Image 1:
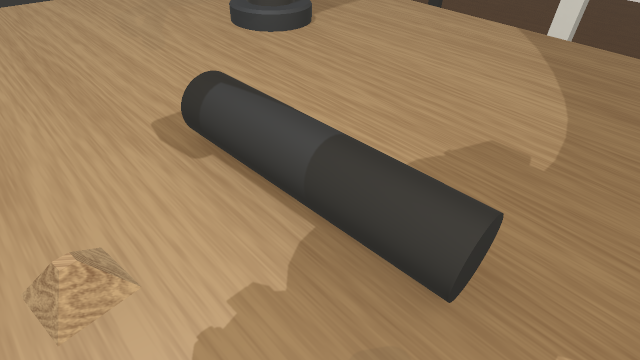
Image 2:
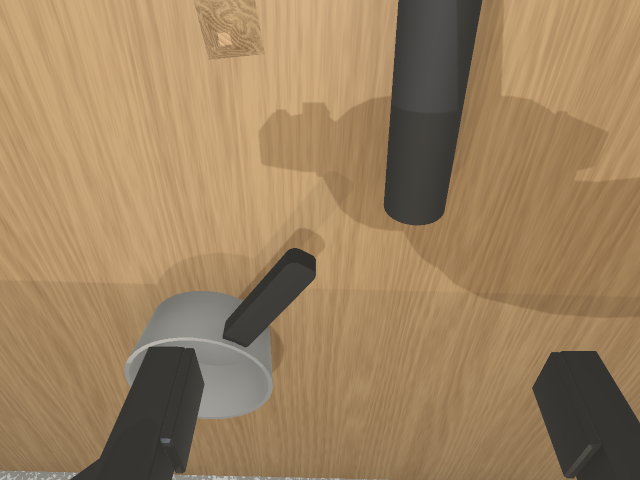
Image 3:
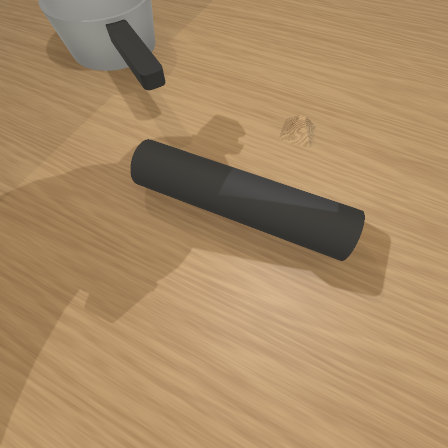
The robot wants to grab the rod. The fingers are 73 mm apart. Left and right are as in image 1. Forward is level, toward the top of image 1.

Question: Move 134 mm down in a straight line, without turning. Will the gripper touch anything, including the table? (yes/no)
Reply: no
